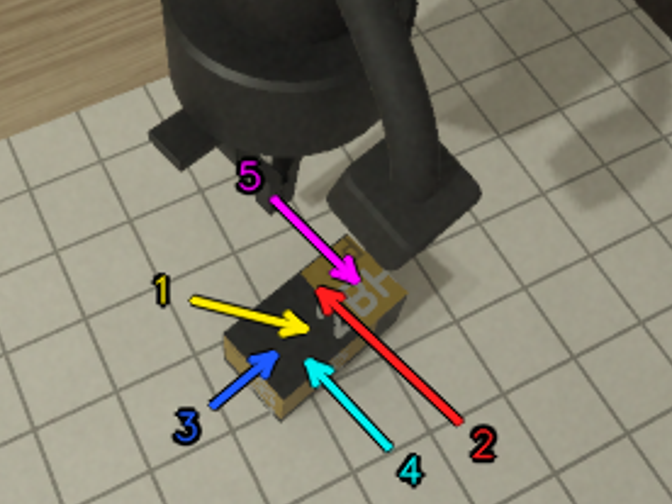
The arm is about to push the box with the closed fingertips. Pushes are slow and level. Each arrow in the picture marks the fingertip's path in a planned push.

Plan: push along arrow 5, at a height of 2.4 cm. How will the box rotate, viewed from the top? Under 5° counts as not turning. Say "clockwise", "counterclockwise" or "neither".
clockwise
